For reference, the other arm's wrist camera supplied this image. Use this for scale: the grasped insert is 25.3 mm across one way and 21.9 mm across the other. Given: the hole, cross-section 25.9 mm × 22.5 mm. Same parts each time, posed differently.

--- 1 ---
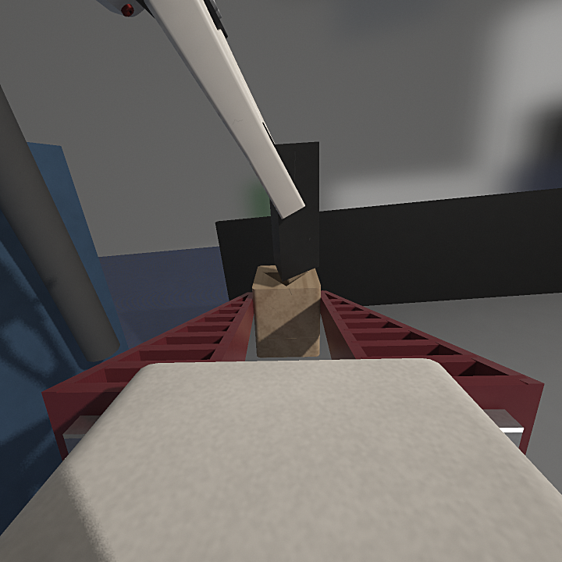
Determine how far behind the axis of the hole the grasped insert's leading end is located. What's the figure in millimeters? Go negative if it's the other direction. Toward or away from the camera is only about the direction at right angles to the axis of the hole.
-7
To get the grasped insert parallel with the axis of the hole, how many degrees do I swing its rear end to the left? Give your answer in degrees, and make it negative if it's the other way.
-2
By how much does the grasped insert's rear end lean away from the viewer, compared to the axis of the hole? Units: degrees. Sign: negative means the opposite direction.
-5
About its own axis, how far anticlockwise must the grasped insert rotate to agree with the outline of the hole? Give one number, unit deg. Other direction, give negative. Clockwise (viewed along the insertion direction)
20
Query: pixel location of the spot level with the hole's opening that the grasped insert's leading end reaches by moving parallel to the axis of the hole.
(292, 279)

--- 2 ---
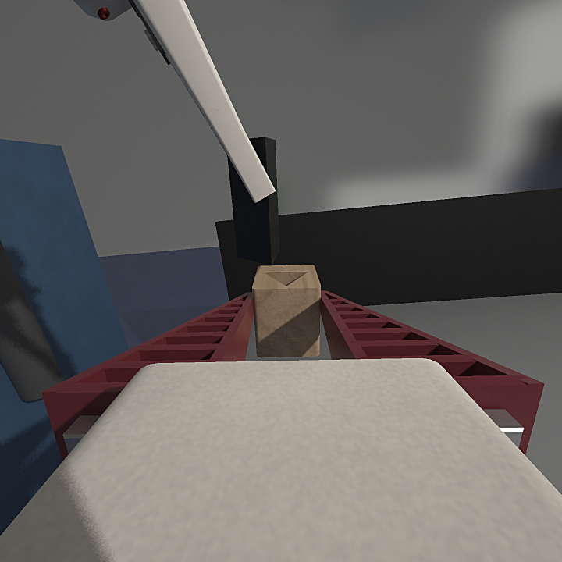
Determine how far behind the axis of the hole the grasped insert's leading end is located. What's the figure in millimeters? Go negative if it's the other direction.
5
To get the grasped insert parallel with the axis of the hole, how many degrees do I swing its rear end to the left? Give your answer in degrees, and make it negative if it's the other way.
0
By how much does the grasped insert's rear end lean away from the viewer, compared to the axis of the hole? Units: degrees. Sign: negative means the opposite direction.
-3
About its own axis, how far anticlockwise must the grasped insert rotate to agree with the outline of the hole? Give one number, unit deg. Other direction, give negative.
-21
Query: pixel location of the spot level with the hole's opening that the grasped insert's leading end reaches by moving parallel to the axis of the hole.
(263, 273)

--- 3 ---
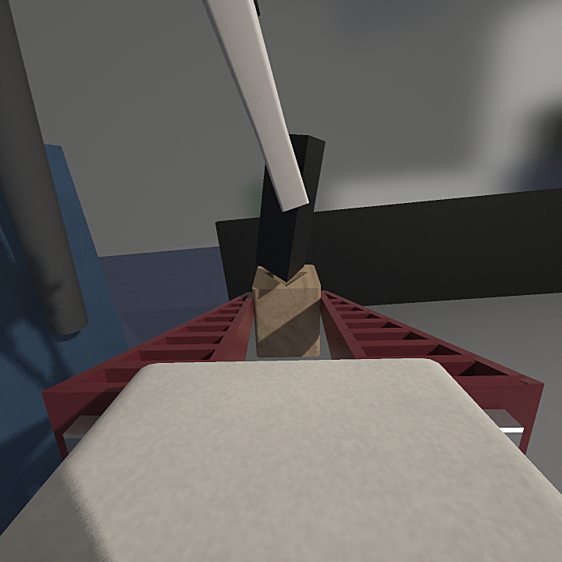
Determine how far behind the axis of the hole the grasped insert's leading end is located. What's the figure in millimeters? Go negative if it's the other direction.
-15
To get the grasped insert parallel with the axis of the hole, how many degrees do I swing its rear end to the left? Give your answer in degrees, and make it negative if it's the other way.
9
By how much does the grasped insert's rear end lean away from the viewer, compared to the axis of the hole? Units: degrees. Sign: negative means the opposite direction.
-4
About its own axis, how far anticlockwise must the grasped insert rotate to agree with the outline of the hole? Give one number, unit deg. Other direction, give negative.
-9
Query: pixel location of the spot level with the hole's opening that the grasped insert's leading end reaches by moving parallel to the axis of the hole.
(282, 285)

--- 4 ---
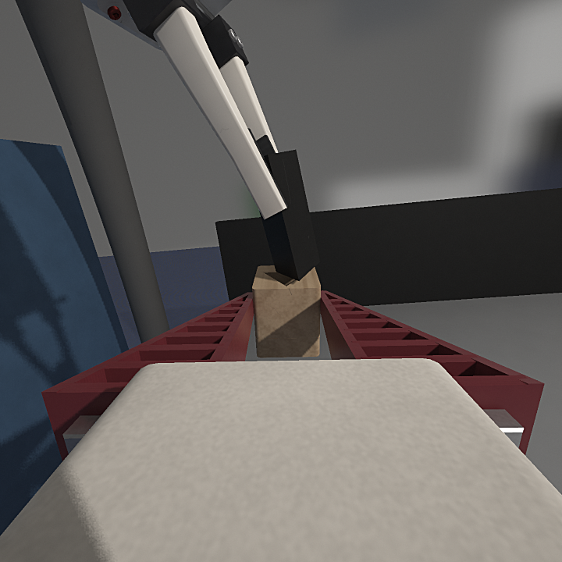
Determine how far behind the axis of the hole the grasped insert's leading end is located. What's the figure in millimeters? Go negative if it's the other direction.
-1
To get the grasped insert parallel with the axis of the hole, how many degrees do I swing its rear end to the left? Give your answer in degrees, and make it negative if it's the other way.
-13
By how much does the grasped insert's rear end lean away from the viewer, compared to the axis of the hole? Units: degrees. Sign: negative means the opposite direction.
-1
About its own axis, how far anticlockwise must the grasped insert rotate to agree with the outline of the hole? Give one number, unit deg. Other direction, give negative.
1
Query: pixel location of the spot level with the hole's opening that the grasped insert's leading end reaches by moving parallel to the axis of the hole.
(298, 276)

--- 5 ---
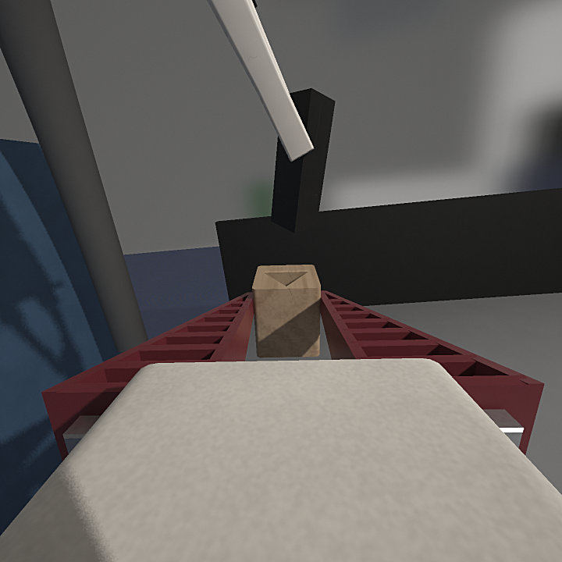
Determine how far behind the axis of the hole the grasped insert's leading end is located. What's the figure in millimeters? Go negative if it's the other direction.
3
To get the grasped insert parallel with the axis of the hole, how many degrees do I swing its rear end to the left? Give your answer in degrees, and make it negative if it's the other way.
7
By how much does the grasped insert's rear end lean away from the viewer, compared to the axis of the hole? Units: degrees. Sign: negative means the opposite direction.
-3
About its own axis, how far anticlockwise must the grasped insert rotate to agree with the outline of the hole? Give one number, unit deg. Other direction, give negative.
1
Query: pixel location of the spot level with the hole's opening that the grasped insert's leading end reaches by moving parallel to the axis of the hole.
(294, 273)
